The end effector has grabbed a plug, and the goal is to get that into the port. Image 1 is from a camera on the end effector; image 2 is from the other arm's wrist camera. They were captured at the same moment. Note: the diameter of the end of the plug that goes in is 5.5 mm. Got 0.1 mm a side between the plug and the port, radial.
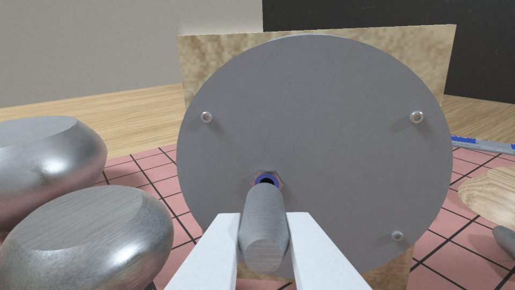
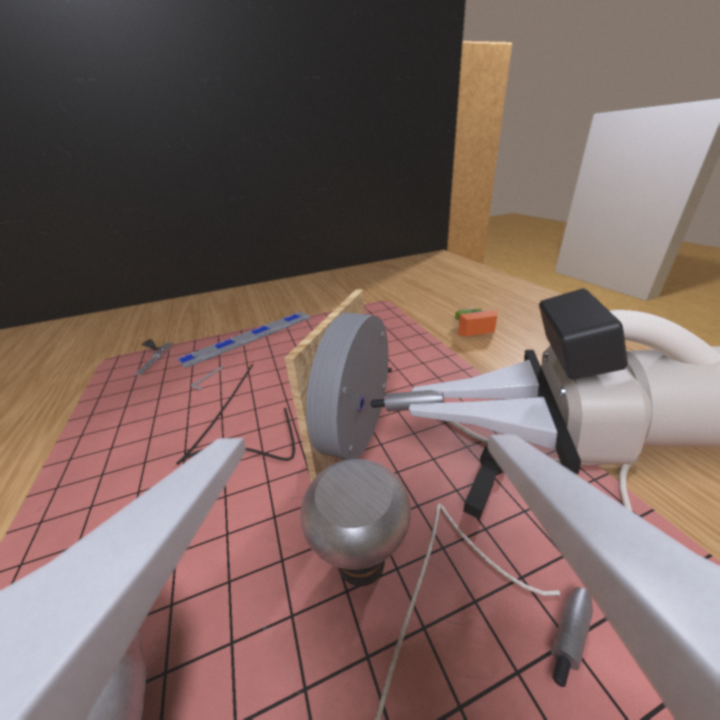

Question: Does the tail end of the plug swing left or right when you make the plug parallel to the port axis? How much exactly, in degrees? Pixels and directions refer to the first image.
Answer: 3° left
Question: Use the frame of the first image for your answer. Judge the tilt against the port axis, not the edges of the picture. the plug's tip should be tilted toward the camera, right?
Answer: yes
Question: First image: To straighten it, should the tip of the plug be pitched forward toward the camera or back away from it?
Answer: The tip should be pitched forward toward the camera.
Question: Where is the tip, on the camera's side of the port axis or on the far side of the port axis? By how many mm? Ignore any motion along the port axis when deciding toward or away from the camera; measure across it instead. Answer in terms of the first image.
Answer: 1.3 mm to the camera's side
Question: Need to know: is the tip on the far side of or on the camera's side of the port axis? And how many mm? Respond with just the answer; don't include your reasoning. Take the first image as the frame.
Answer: 1.3 mm to the camera's side
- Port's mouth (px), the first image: (266, 184)
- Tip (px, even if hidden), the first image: (264, 190)
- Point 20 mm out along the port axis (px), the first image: (260, 215)
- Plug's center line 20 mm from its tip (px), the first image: (264, 210)
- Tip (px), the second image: (371, 403)
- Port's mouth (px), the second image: (361, 403)
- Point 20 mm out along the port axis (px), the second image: (390, 409)
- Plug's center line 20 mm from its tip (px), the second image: (401, 401)
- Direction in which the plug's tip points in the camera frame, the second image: [-0.92, 0.12, 0.36]
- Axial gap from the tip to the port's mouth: 6.8 mm
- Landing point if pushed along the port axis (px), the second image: (361, 402)
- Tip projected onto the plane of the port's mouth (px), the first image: (266, 181)
